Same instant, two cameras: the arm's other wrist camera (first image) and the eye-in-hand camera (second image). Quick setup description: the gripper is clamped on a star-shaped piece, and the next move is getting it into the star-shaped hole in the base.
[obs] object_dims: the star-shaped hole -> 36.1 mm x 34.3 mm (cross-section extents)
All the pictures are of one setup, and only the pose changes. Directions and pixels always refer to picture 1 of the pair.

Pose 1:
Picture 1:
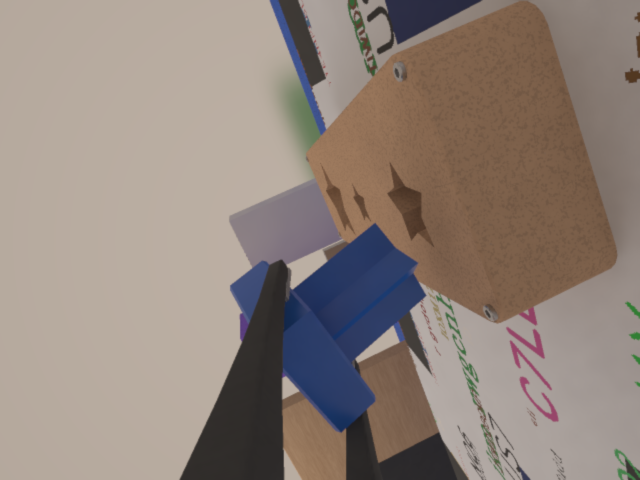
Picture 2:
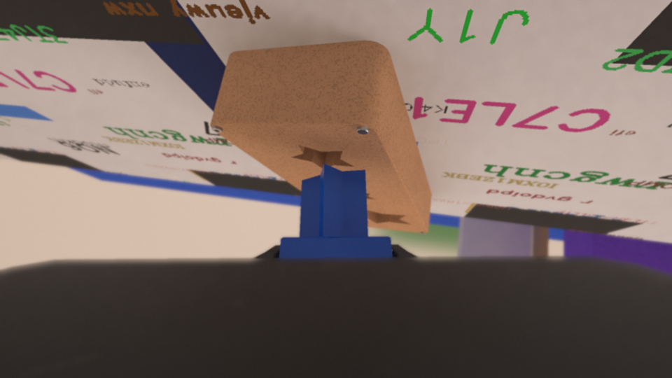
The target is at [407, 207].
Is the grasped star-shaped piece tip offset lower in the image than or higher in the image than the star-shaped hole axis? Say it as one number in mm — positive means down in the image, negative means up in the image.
15.0
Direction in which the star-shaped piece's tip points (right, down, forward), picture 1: [0.77, -0.61, 0.18]

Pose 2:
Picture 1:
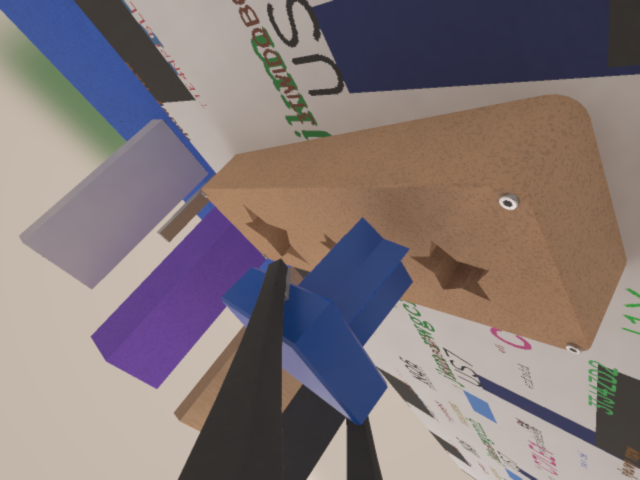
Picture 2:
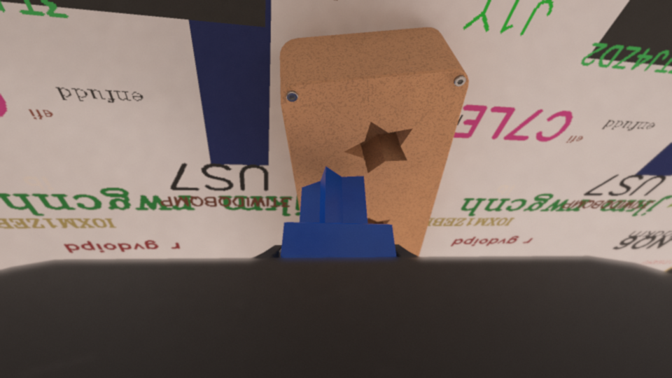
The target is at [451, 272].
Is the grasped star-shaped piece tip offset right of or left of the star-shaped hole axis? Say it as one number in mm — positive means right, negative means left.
-26.5
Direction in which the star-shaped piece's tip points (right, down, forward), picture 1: [0.64, -0.67, 0.38]

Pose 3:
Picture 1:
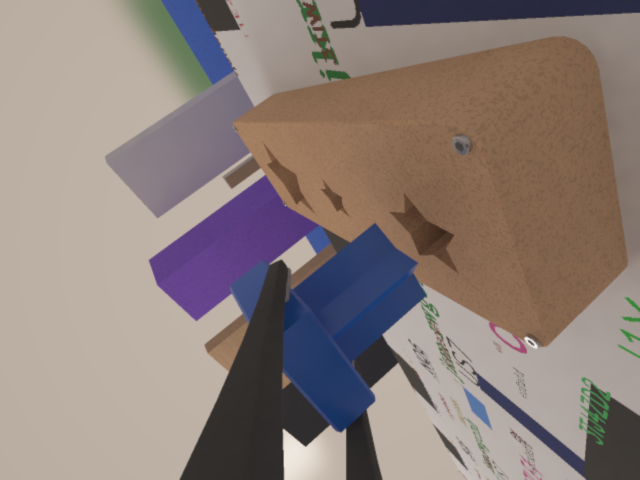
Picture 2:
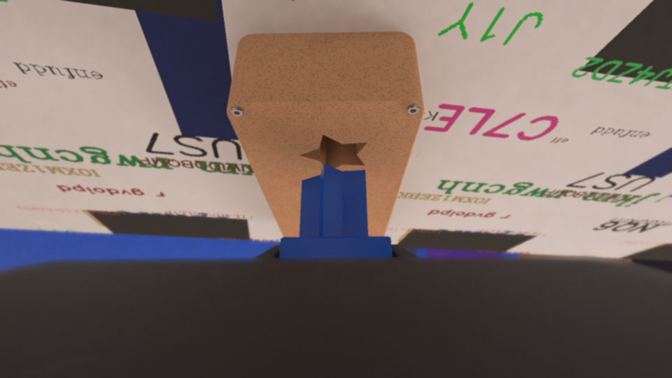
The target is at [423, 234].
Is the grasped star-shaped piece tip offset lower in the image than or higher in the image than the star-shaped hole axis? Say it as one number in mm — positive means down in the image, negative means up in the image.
0.0
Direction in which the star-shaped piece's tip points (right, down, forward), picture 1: [0.77, -0.61, 0.18]
